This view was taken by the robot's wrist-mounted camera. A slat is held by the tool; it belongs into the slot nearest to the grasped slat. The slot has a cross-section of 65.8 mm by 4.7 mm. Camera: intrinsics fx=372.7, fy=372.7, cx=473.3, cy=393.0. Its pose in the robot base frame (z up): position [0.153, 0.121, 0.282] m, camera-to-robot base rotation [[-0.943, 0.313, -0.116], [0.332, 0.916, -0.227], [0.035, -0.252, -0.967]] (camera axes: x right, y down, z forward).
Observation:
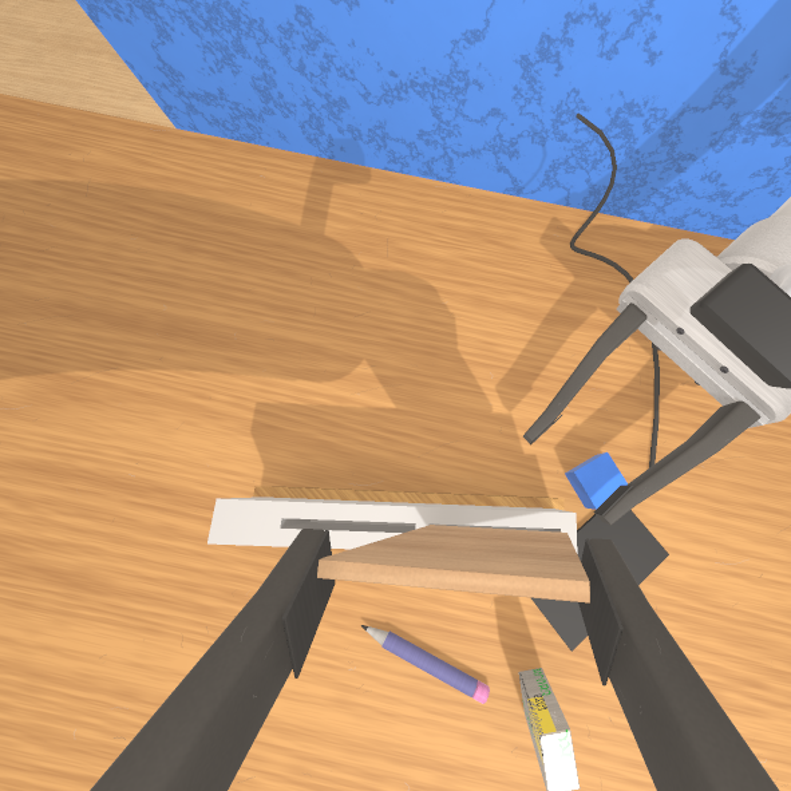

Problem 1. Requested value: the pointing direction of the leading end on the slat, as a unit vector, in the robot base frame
[-0.21, 0.07, -0.98]
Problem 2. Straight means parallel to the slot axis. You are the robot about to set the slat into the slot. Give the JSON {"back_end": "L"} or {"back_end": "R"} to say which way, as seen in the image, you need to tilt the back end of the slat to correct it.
{"back_end": "R"}
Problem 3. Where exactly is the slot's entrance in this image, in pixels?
[494, 531]
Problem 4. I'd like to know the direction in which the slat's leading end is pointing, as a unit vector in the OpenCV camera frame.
[0.19, 0.24, 0.95]
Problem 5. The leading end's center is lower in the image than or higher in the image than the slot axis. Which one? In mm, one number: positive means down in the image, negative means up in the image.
-0.1
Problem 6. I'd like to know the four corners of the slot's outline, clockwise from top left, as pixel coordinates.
[428, 523], [560, 528], [560, 539], [428, 534]
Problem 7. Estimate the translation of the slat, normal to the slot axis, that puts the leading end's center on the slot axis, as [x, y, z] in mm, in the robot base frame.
[0.0, 0.1, 0.0]
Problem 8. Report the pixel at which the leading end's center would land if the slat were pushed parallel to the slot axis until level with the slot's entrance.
[494, 531]
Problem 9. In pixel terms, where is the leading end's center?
[496, 533]
